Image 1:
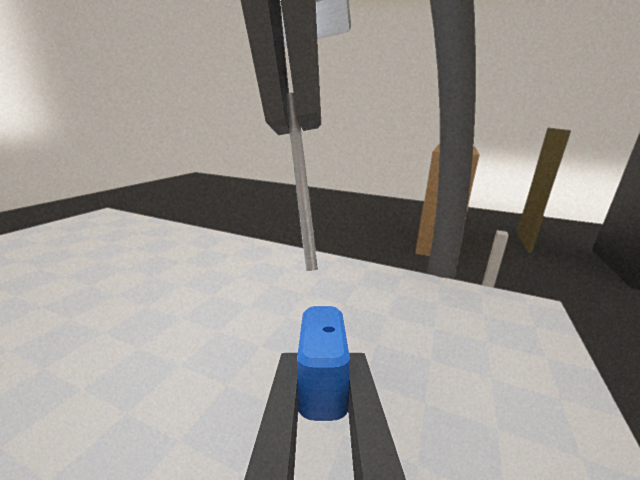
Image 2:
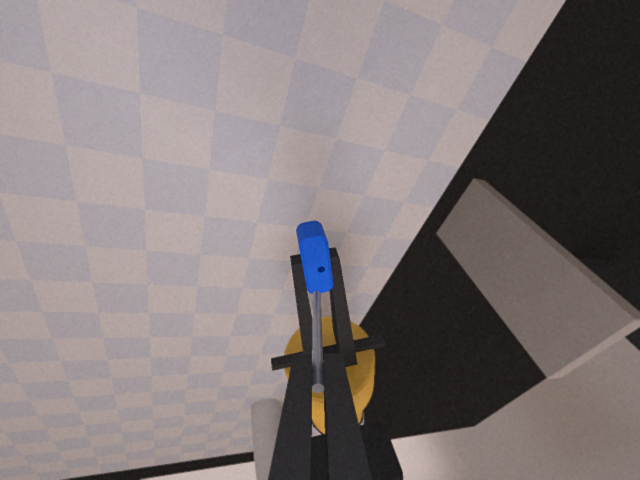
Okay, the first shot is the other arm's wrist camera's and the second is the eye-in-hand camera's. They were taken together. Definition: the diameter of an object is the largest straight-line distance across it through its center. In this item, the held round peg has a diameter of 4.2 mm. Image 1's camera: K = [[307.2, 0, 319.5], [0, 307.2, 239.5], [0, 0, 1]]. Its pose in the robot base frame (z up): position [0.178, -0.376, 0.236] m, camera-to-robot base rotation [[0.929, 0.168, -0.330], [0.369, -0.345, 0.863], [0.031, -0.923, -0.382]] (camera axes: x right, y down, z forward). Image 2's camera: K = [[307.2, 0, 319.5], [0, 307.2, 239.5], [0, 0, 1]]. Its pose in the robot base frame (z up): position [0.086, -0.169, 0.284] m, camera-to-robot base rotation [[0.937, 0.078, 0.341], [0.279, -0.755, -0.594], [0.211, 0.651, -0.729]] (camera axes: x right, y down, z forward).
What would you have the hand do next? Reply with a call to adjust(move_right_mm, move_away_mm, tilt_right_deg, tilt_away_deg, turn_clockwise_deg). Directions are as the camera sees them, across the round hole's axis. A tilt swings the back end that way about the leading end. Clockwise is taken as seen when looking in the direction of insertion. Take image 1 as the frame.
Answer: adjust(6.0, -1.4, 7, -12, 0)
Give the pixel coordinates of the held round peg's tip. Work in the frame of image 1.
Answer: (312, 270)
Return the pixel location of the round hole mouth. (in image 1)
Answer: (328, 329)
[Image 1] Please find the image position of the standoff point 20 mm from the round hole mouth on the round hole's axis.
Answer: (329, 276)
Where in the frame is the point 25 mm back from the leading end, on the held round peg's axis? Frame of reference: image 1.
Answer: (303, 199)
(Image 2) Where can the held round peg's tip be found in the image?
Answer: (316, 294)
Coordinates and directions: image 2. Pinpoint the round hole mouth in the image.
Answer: (321, 269)
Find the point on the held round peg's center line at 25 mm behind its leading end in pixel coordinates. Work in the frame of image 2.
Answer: (317, 322)
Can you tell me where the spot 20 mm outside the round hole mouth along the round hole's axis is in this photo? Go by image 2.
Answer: (327, 291)
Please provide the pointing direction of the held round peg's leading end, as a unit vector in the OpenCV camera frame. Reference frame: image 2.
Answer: [-0.02, -0.35, 0.94]
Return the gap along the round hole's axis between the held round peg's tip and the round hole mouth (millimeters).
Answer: 22
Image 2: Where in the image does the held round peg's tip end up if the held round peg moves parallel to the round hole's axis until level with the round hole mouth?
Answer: (311, 269)
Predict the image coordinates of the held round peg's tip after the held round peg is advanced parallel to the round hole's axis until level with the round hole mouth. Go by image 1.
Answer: (312, 327)
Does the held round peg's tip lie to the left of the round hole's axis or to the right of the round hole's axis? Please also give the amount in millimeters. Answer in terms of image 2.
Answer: 6 mm left
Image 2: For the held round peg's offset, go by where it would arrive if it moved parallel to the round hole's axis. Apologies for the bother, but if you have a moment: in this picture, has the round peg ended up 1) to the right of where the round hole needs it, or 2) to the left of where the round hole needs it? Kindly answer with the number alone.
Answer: 2
